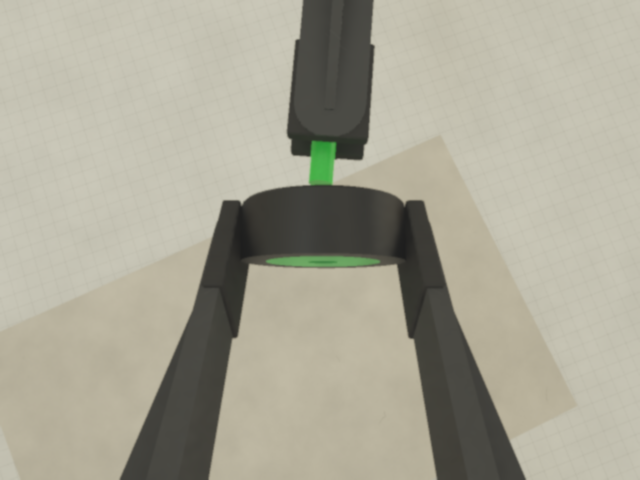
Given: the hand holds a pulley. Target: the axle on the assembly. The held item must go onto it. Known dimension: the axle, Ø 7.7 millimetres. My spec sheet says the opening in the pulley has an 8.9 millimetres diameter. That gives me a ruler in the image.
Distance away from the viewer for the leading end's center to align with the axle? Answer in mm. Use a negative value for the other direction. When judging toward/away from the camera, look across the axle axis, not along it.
7.9

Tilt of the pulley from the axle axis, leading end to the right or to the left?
Left

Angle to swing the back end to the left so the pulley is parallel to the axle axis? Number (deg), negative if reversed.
4

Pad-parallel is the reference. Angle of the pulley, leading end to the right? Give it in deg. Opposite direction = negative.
0

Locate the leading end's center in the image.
(323, 205)

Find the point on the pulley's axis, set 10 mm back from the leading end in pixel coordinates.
(323, 238)

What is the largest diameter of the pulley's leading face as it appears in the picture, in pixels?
161

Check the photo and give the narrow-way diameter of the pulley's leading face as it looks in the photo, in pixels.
36

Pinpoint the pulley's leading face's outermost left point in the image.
(243, 204)

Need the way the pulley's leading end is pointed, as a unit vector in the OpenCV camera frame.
[0.00, -0.99, 0.14]

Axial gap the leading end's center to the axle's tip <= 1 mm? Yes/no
No

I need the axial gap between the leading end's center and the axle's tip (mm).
8.7

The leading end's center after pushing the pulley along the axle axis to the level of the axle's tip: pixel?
(325, 176)
